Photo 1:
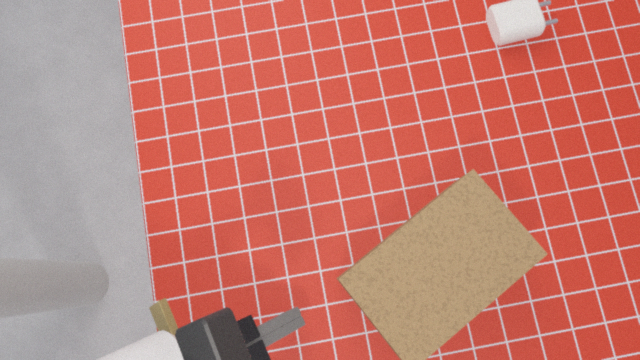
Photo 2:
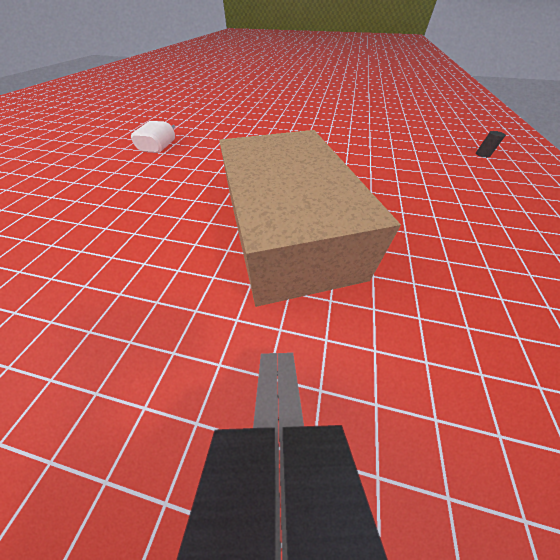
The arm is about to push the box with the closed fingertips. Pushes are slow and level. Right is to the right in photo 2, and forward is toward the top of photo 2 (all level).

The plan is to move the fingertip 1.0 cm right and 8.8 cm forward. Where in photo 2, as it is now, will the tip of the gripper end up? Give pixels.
(291, 245)

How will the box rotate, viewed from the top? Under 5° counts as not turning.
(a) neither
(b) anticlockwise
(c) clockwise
a
